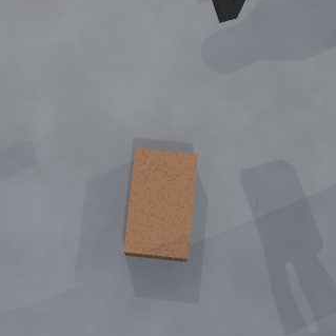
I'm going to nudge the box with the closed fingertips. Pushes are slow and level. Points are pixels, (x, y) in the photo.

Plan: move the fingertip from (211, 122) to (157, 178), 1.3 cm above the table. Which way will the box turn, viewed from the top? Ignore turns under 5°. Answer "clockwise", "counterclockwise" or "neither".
counterclockwise
